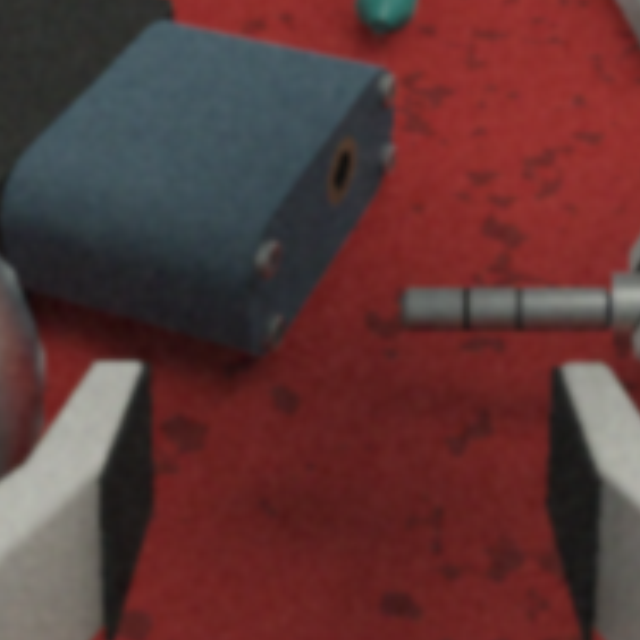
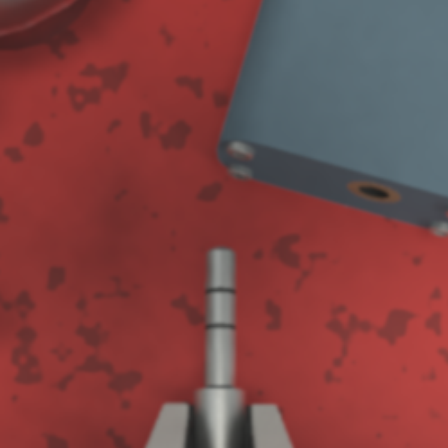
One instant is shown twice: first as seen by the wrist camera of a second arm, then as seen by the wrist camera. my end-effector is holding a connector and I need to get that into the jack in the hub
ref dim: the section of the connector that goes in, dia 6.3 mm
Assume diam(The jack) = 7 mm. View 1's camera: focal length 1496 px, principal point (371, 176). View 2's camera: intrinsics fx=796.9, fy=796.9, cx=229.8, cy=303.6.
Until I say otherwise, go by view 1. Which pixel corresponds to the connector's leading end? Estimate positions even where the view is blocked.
(402, 310)
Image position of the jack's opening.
(342, 170)
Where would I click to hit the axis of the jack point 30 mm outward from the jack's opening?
(518, 212)
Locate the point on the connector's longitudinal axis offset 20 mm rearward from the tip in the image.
(541, 310)
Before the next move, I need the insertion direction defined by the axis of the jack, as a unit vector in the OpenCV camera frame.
[-0.93, -0.22, 0.30]
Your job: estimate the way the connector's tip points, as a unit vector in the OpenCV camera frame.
[-0.99, 0.02, 0.14]
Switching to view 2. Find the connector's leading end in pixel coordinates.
(220, 249)
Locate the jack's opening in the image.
(373, 192)
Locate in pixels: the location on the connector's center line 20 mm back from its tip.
(220, 343)
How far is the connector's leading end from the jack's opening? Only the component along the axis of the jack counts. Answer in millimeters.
21 mm
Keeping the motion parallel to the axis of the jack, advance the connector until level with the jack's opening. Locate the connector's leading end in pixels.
(248, 157)
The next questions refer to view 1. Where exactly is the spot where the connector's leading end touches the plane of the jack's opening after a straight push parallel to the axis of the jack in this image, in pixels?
(269, 275)
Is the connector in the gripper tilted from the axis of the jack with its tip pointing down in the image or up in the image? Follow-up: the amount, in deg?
15° down
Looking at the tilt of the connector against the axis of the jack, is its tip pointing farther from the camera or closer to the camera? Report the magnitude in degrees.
9° closer
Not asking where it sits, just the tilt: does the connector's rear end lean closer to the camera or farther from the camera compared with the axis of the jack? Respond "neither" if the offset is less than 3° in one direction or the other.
farther
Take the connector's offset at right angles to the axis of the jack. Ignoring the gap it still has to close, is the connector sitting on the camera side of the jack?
Yes
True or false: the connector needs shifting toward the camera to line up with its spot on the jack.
False
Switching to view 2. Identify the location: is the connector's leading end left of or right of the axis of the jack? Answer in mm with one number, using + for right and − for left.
-28
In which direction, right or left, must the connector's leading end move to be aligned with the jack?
right
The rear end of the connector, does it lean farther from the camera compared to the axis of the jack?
no
